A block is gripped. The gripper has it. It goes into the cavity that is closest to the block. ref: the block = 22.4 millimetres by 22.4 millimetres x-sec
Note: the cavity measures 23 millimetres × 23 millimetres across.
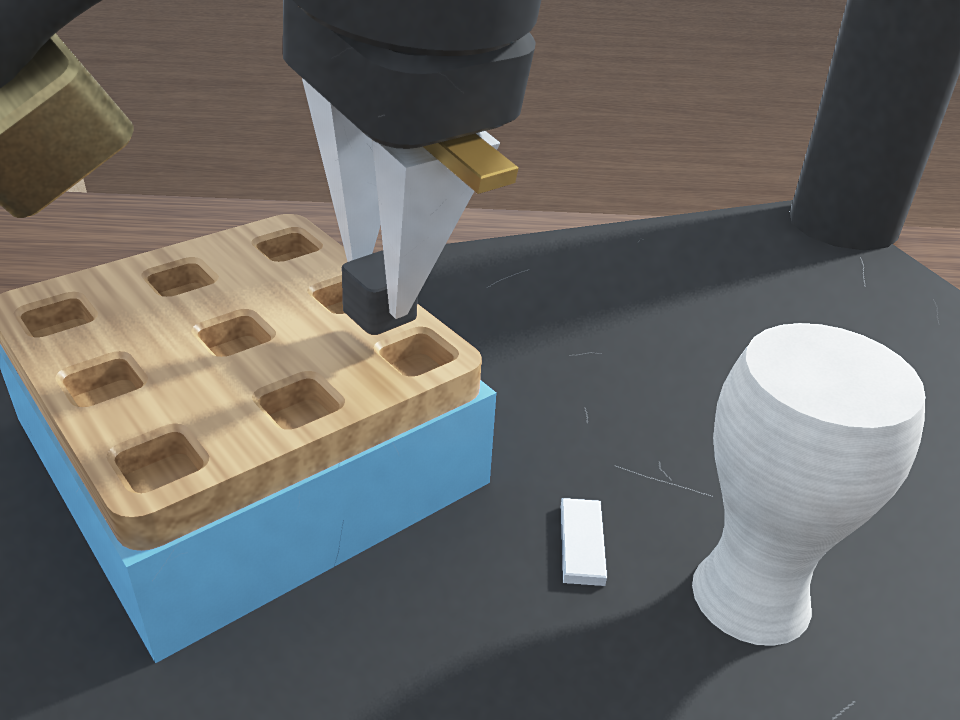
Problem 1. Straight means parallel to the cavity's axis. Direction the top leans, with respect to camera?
Toward the camera.
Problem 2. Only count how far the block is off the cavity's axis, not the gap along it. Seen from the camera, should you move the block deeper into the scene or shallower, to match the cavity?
Shallower
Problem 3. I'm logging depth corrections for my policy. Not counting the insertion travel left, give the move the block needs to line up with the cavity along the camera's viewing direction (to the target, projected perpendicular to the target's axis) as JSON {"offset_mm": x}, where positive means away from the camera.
{"offset_mm": -7.6}
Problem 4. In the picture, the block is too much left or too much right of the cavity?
Too much left
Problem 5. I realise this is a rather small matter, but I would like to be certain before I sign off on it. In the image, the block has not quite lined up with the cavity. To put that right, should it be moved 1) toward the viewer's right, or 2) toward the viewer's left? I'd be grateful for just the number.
1
